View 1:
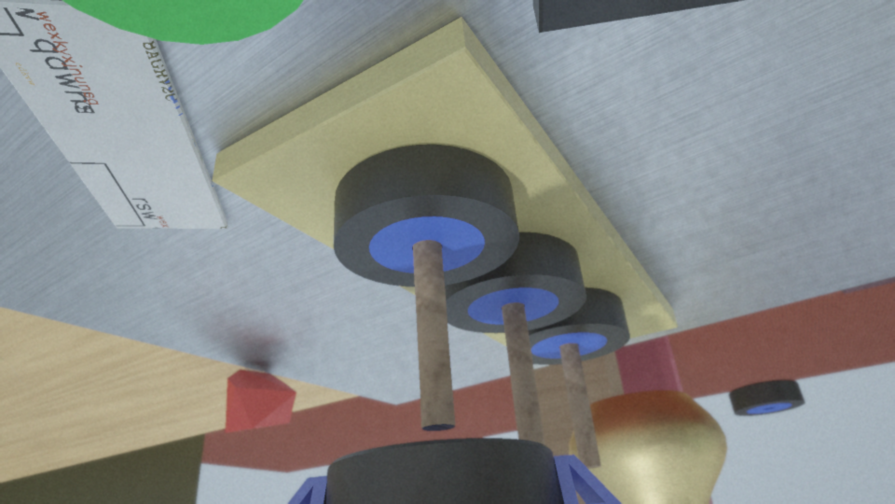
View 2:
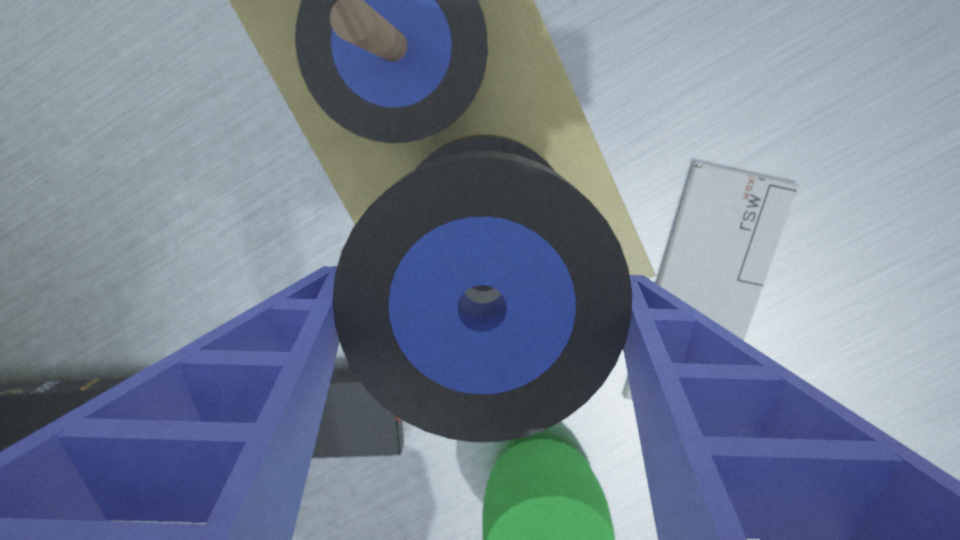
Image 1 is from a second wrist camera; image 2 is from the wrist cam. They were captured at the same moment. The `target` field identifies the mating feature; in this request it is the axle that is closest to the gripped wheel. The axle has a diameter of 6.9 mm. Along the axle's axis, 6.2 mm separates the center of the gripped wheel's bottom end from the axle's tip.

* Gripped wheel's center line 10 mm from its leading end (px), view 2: [482, 300]
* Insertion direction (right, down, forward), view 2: [0.01, -0.26, 0.97]
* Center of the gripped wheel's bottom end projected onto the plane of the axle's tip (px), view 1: [438, 427]
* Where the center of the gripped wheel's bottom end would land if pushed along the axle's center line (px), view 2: [483, 273]
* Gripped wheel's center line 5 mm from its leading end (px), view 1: [442, 486]
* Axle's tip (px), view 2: [483, 273]
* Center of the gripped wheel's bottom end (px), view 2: [482, 282]
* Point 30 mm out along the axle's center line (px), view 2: [481, 332]
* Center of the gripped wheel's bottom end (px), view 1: [440, 459]
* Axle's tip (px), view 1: [438, 427]

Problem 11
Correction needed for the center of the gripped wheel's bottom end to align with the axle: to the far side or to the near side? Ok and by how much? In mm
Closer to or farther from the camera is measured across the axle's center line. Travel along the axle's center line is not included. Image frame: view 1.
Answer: 0 mm
